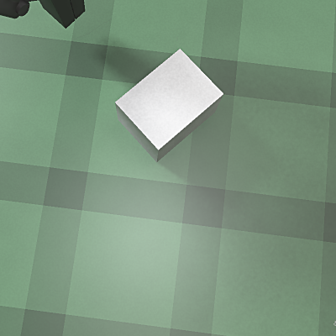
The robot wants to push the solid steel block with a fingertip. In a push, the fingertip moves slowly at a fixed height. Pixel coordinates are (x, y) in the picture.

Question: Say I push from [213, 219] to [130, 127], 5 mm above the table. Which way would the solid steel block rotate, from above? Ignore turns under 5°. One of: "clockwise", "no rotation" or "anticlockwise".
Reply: clockwise
